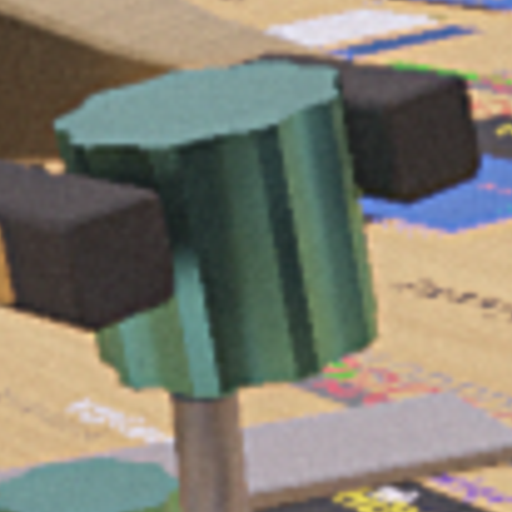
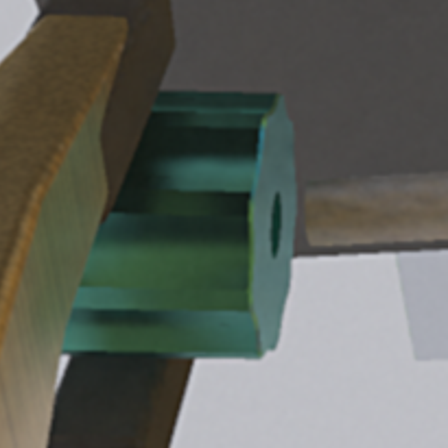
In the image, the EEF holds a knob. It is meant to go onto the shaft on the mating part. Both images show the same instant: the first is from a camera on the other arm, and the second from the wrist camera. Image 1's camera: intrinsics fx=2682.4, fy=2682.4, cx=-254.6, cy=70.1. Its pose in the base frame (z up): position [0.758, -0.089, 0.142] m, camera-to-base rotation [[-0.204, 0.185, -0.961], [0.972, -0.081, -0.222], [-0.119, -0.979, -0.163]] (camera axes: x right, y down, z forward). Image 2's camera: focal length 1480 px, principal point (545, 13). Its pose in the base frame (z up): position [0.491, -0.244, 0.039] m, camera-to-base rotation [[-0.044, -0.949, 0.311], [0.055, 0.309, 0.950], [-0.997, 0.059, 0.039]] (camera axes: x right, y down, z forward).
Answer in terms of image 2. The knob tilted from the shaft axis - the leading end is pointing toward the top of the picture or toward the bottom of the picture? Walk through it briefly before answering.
Leading end at (276, 225)
10 mm back along its center line: (173, 222)
If it were straight, that would be at (175, 230)
The difference has a component of 7.9 px toward the top of the picture
At about 10.27 px/mm, that's 7.9 / 10.27 = 0.8 mm
Its back end leans asin(0.8 / 10) = 5° that way, so its leading end points toward the bottom of the picture
So: Down
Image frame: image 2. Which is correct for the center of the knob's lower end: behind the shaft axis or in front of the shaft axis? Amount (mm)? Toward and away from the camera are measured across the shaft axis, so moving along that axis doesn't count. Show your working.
Image 2: leading end at (276, 225), shaft at (311, 212)
Image 1: leading end at (240, 344), shaft at (203, 392)
Let g be the gap along the axis, d the offset away from image 2's camera, and s the offset downward in image 2
s ≈ 1.0 mm
In image 2 it looks 3.4 mm out along the axis: 0.98 g - 0.2 d = 3.4
In image 1 it looks 3.7 mm across the axis (right is positive): 0.97 d + 0.25 s = 3.7
Solving: g = 4.2 mm, d = 3.6 mm
So: 3.6 mm behind
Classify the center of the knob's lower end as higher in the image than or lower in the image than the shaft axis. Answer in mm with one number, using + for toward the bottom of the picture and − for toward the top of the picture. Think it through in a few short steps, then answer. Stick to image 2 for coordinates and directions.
Leading end at (276, 225), shaft at (311, 212)
Gap along the axis ≈ 4.2 mm
Pushed straight on, it lands at (319, 222)
Its miss has a component of 10.4 px toward the bottom of the picture
Scale that way ≈ 10.41 px/mm
Offset = 10.4 / 10.41 = 1.0 mm
So: 1.0
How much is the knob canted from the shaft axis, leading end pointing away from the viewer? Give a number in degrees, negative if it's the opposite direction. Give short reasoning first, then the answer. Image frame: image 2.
Leading end at (276, 225)
10 mm back along its center line: (173, 222)
If it were straight, that would be at (175, 230)
The difference has a component of 1.9 px toward the viewer
At about 3.01 px/mm, that's 1.9 / 3.01 = 0.6 mm
Its back end leans asin(0.6 / 10) = 3° that way, so its leading end points away from the viewer
So: 3
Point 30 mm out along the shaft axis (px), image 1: (173, 72)
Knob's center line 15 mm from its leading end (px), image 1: (212, 189)
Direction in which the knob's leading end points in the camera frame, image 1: [0.20, 0.96, 0.21]
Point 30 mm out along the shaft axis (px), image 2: (1, 229)
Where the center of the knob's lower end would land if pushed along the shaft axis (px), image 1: (244, 389)
